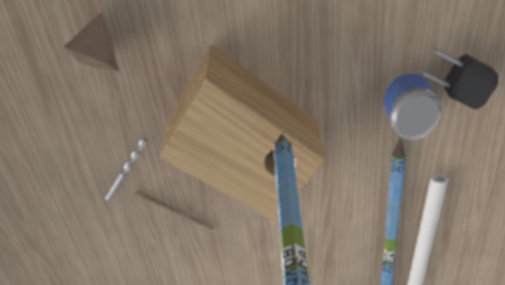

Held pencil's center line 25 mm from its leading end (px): (284, 159)
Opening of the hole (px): (279, 163)
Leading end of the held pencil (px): (281, 134)
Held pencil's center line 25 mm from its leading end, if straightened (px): (284, 159)
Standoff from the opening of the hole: 1.7 cm
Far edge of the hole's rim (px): (281, 176)

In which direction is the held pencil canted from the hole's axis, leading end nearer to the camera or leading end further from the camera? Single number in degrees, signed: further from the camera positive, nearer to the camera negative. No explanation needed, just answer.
0.0

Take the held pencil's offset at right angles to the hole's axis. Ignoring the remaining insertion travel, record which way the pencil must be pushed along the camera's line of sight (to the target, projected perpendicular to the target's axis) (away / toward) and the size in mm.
Away, 25 mm

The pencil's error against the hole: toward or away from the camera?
Toward
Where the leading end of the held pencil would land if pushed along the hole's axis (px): (279, 119)
